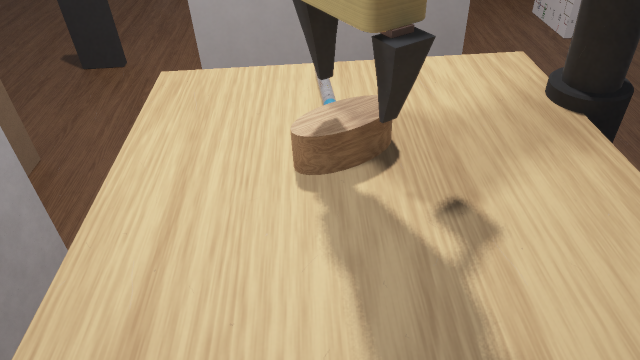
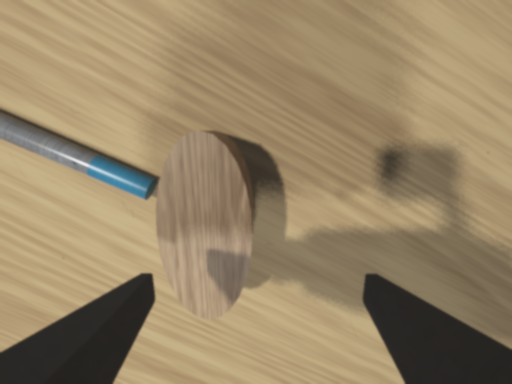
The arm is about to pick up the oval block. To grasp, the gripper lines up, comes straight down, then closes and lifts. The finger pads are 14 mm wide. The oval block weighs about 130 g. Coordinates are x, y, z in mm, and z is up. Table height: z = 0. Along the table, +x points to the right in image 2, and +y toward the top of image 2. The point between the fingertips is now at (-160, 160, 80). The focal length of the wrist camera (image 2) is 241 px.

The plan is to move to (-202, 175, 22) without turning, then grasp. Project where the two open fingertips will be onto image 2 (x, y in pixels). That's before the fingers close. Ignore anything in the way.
(124, 211) and (264, 211)

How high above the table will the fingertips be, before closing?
22 mm

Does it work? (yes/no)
yes

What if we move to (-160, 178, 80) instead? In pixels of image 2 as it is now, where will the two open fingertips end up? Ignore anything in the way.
(149, 249) and (368, 250)

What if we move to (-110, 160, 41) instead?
(264, 246) and (420, 246)
